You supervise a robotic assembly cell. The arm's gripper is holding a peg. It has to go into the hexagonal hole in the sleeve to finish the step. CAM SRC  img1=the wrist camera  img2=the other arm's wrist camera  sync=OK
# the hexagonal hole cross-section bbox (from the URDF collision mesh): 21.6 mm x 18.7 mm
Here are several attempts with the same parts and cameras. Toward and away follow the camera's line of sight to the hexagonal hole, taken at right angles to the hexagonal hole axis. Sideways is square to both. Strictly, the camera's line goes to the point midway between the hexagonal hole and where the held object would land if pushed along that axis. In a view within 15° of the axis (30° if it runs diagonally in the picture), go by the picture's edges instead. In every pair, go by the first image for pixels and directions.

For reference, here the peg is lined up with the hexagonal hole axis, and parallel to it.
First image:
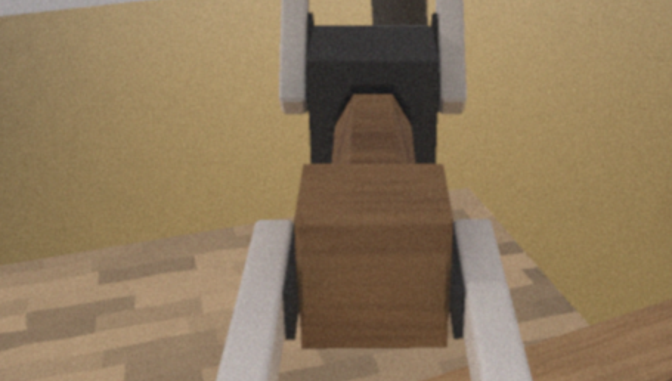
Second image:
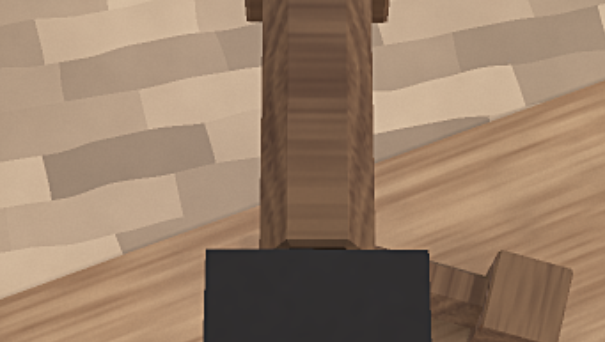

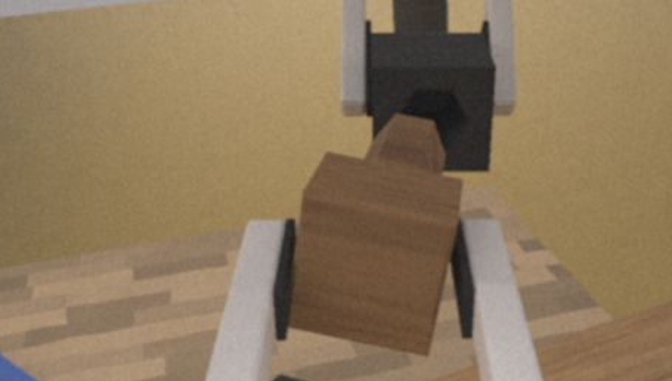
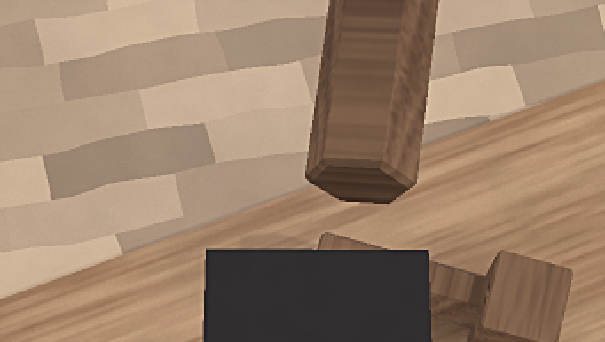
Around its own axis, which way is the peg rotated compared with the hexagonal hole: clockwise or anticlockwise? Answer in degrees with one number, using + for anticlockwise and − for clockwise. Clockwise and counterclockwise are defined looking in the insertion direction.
-9
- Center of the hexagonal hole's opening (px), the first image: [432, 121]
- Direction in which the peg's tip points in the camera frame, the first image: [0.10, -0.40, 0.91]

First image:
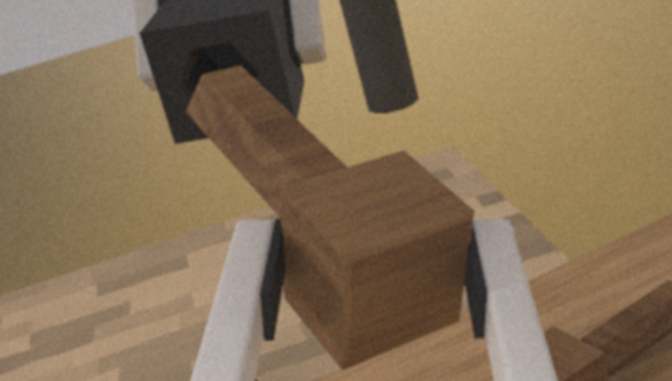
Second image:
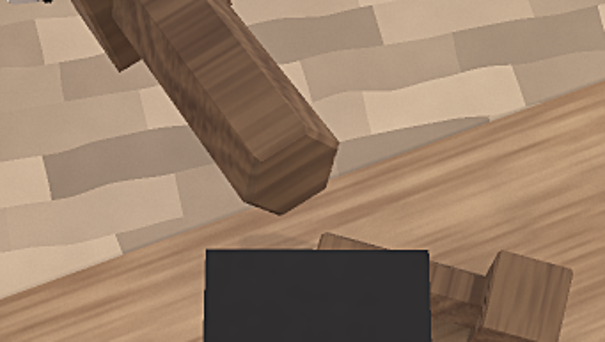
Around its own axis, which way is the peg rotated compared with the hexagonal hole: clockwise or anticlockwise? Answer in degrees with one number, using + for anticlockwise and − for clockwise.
-10
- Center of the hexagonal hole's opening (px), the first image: [220, 79]
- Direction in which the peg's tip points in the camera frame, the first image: [-0.55, -0.55, 0.63]
